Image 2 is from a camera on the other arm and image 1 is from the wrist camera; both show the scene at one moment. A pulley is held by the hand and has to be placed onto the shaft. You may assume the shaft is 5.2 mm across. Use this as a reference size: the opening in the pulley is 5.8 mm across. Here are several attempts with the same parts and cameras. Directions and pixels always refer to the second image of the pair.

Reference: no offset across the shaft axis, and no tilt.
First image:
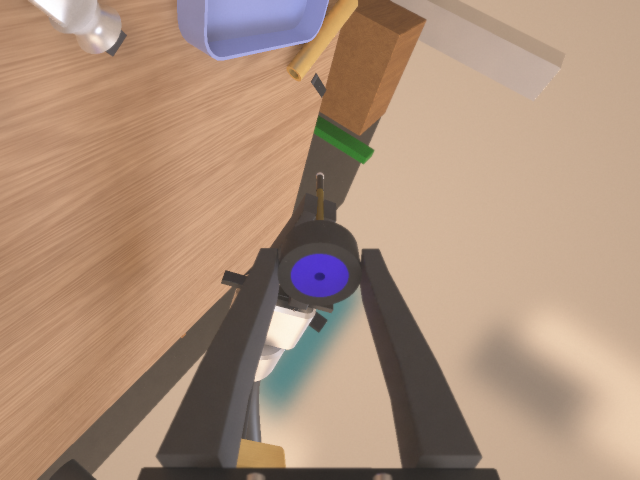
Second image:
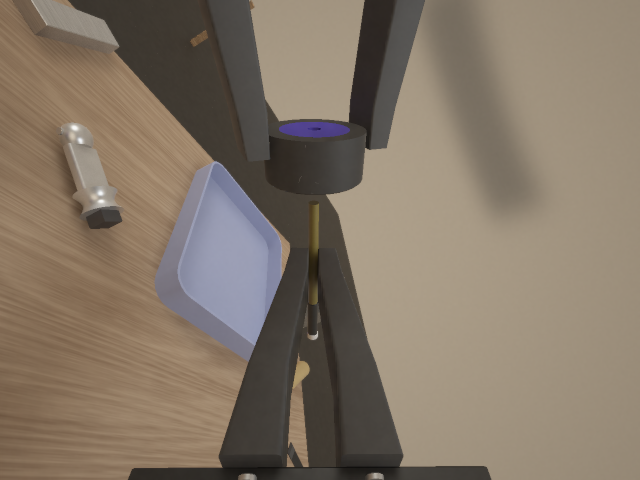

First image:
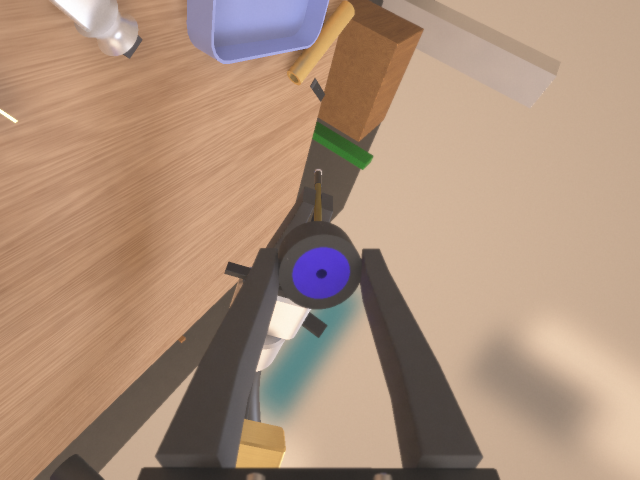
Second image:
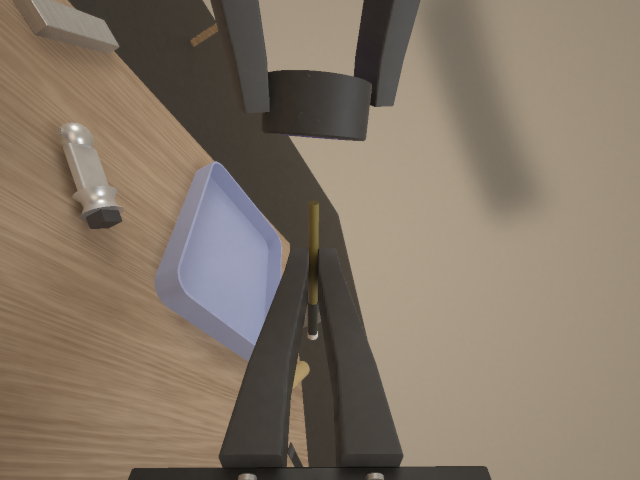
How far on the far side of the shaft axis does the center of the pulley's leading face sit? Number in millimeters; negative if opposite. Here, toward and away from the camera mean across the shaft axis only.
-1
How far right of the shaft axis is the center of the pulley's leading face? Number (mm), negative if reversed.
0
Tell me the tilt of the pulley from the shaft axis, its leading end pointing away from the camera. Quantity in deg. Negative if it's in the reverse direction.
-14.0
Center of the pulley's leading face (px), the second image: (313, 137)
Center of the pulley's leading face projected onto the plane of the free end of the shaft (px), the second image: (313, 203)

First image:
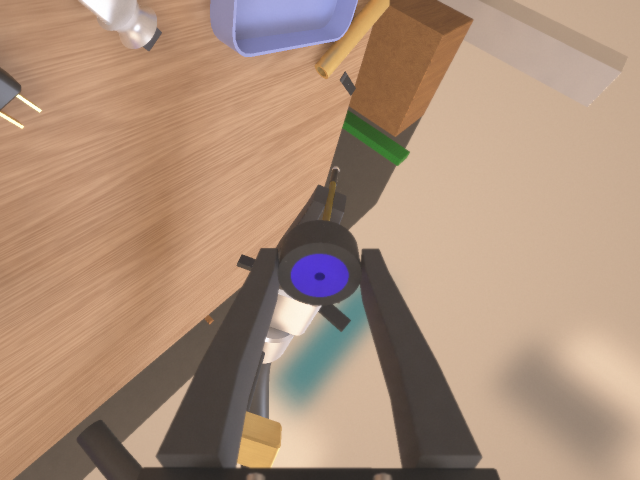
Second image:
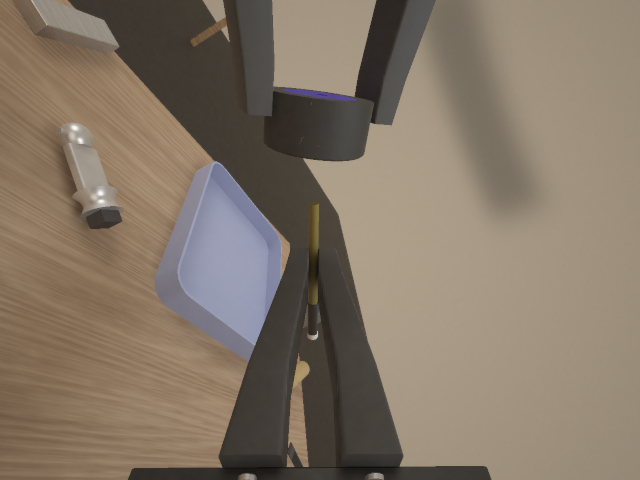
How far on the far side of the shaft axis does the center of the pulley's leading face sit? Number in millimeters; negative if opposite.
0
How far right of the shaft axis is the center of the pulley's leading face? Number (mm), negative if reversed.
0
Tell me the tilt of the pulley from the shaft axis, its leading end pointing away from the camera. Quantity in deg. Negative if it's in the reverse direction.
-2.5
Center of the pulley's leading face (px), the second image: (314, 147)
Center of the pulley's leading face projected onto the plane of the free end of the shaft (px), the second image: (313, 202)

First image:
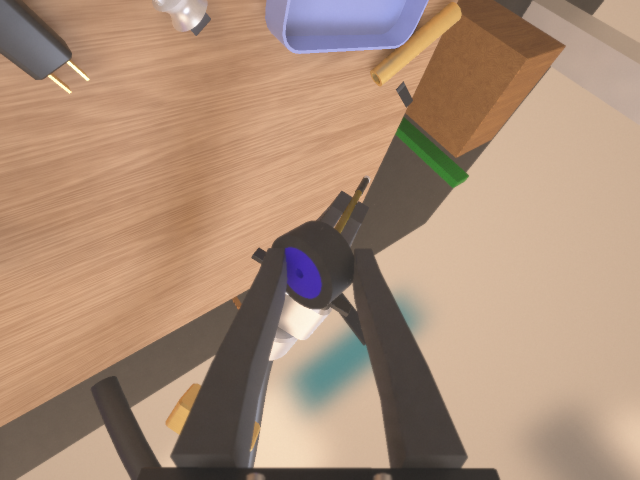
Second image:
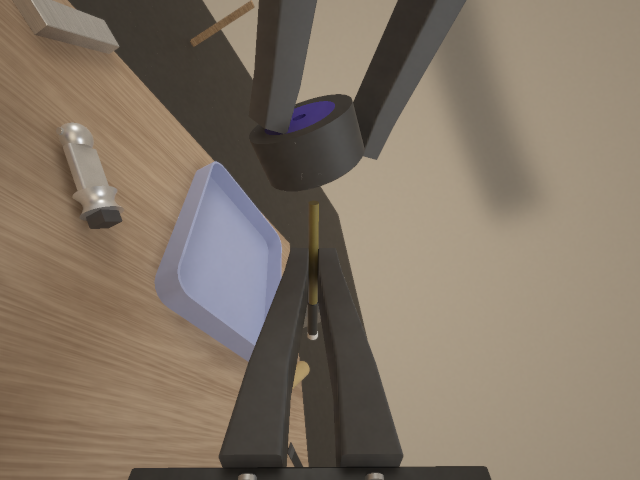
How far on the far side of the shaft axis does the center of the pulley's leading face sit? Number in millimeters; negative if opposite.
-2
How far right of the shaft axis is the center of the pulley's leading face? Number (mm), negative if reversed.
1
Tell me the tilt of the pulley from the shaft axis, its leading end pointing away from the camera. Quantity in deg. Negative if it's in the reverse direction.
7.4
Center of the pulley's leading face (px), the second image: (316, 164)
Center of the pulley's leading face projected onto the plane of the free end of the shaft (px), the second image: (315, 204)
